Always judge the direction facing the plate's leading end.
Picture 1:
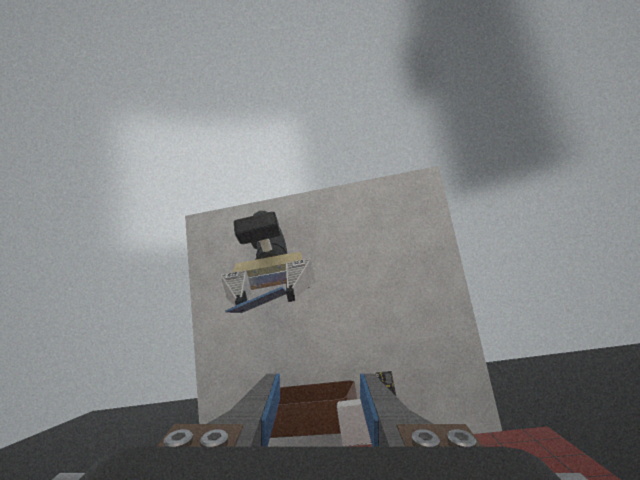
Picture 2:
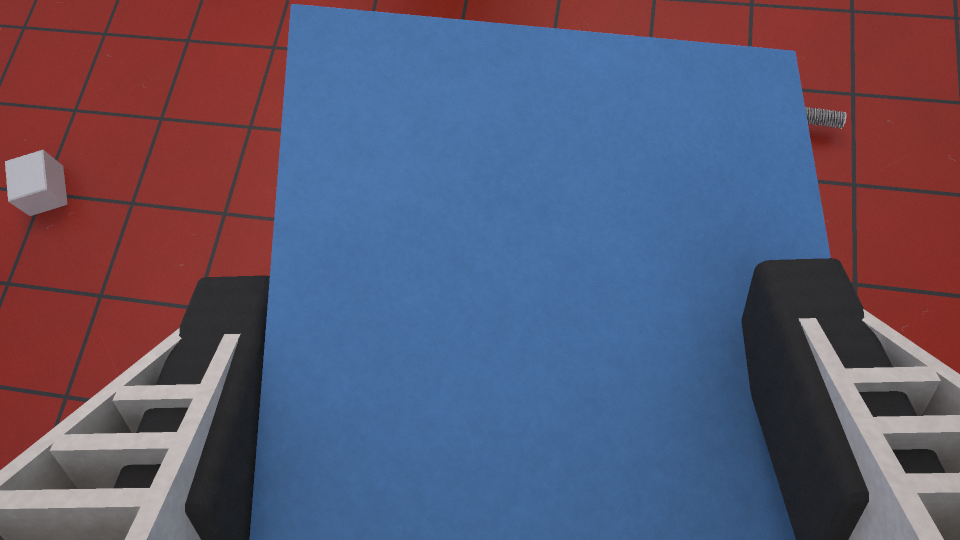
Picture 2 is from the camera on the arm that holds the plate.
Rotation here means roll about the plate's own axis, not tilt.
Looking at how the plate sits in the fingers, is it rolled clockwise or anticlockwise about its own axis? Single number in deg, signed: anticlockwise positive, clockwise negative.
12
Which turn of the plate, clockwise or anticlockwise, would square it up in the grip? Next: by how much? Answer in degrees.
Clockwise, 12°
